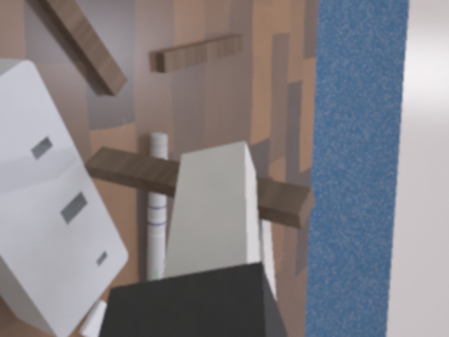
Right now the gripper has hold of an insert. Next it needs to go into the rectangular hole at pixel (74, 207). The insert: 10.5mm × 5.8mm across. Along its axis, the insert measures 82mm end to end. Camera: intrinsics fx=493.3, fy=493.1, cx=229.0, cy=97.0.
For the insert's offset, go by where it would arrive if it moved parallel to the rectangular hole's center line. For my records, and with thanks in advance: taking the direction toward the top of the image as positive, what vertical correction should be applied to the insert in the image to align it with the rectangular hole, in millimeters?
-17.8 mm
